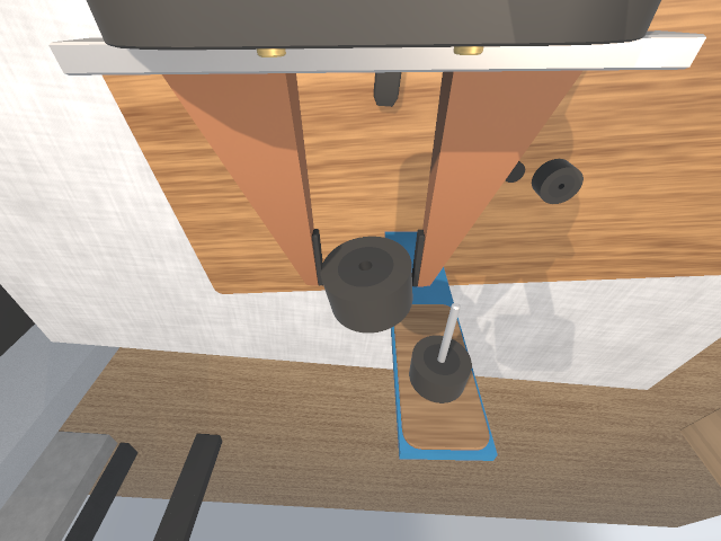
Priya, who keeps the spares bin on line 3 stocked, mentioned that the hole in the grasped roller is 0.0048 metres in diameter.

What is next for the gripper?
Swing the grasped roller's back end 6 deg to the right and 7 deg further from the camera, pivoting on its leading end. Move the grasped roller 35 mm to the right and 21 mm further from the camera. Then guide it straight on.
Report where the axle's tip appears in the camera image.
(456, 305)
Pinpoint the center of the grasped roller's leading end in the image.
(371, 299)
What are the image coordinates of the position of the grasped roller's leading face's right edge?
(412, 303)
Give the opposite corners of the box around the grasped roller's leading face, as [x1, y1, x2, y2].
[331, 270, 412, 334]
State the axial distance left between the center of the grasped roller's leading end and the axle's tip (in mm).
17
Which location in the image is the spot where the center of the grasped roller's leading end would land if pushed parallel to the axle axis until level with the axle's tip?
(371, 326)
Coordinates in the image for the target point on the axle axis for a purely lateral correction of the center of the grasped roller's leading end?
(463, 277)
